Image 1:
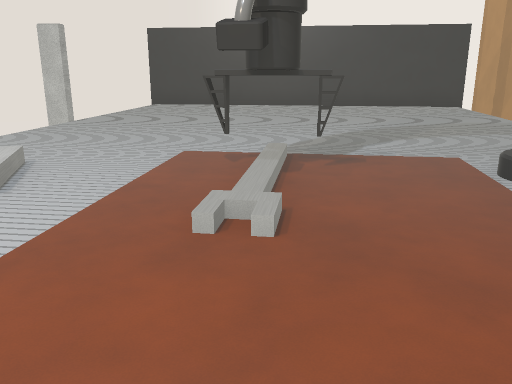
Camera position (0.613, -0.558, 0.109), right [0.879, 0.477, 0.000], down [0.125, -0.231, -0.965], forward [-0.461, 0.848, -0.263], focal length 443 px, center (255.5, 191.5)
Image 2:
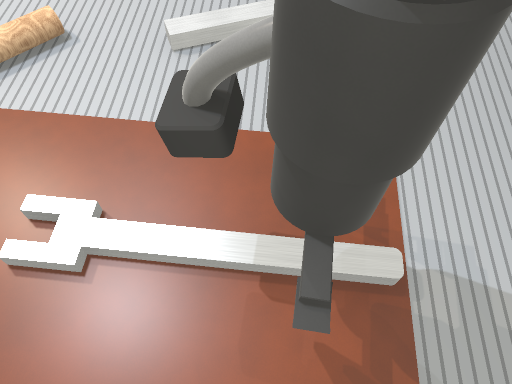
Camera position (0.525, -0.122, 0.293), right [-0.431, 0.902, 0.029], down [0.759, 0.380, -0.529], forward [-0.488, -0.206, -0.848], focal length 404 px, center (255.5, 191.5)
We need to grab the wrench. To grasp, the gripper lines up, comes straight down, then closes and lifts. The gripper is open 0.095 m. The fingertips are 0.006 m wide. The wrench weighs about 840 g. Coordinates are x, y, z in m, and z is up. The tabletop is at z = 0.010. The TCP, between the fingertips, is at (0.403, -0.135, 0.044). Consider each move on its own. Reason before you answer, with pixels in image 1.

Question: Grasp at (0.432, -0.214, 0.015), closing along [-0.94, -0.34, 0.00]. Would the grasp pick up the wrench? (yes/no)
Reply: Open fingertips: (210, 177) and (314, 181)
Their height above the table: 0.005 m
Way in: clear.
The fingers overlap it by 0.009 m from their tips.
Width at the pads: 0.023 m
Once gripped, the pads press on it head-on.
Weight: about 840 g
Center of mass: (260, 177), 0.001 m horizontally from the middle of where it's gripped
The pads can hold that.
Answer: yes

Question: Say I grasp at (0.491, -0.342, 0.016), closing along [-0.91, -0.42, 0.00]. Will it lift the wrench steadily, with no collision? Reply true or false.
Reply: Open fingertips: (169, 232) and (329, 235)
Their height above the table: 0.006 m
Way in: clear.
Between the pads: nothing. They close 0.008 m to the side of it.
Answer: false
